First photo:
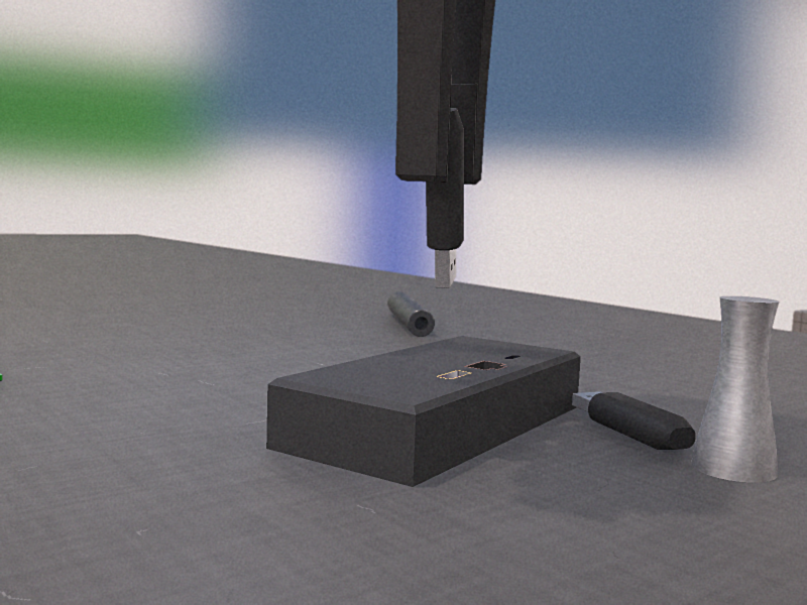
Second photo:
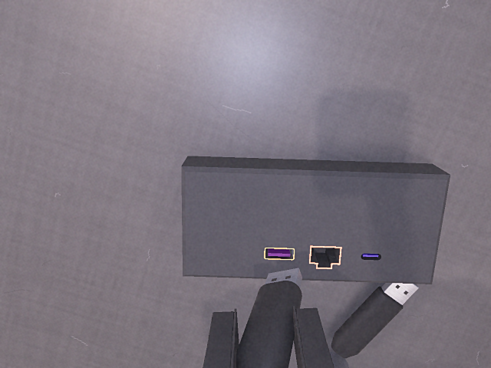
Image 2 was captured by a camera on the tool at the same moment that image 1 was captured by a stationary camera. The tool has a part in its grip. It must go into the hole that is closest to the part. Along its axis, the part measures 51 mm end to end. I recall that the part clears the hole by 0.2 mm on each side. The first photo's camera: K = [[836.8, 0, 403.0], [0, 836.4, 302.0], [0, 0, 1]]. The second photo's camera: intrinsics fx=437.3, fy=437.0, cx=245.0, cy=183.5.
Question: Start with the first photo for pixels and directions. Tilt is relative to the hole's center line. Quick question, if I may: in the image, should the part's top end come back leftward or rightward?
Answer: It should come back 3° rightward.
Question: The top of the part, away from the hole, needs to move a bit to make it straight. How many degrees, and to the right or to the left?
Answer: 3° to the right
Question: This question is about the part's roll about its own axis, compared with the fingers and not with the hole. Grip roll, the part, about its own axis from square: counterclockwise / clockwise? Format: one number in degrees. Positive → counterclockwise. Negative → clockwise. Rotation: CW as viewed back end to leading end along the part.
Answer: 16
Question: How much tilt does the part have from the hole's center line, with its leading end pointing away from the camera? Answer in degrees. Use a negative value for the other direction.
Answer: 13
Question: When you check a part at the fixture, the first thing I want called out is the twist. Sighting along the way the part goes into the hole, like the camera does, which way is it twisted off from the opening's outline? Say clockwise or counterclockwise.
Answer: counterclockwise
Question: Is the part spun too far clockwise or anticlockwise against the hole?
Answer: anticlockwise
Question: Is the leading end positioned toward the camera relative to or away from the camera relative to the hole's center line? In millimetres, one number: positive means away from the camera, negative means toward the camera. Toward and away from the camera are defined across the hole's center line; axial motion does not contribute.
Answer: 2.5
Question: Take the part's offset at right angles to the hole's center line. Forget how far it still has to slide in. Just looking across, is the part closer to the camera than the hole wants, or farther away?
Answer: farther away
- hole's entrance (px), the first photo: [454, 374]
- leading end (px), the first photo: [445, 282]
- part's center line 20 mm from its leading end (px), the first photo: [445, 217]
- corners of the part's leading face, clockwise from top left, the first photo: [442, 275], [456, 276], [449, 288], [434, 287]
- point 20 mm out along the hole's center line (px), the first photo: [457, 309]
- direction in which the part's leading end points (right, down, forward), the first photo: [0.03, 0.94, 0.33]
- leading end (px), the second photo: [285, 275]
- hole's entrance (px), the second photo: [279, 253]
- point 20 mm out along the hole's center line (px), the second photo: [282, 276]
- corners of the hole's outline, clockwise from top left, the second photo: [265, 248], [293, 249], [293, 259], [264, 258]
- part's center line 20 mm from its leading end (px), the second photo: [276, 307]
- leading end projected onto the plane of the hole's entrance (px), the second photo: [280, 244]
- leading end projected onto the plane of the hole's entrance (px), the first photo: [441, 372]
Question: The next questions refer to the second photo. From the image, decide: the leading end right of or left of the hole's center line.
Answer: right
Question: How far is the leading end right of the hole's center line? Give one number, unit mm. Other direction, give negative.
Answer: 1.1
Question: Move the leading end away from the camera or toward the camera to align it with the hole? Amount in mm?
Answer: 4.5 mm away
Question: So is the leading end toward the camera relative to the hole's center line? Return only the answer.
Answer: yes
